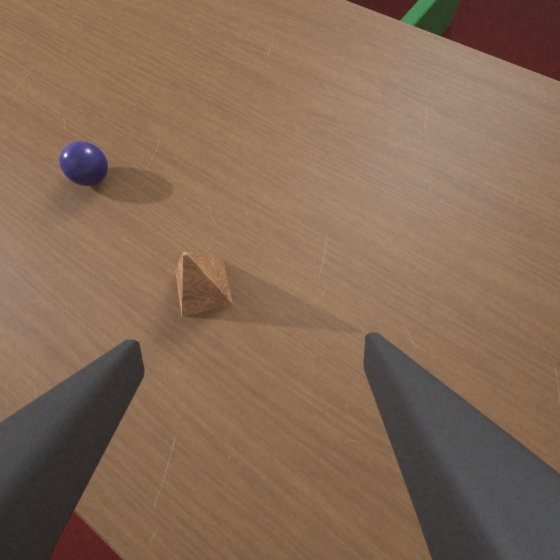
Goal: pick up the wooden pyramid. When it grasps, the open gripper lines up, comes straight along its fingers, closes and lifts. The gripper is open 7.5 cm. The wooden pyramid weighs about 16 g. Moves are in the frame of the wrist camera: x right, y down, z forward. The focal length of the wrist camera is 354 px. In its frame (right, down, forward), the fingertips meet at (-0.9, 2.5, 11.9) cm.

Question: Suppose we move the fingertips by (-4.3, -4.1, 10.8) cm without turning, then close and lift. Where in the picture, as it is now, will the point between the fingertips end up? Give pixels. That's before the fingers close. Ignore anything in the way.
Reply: (198, 254)

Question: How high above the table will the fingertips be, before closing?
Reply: 4.3 cm

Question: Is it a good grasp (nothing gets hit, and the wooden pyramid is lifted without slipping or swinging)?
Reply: Yes.
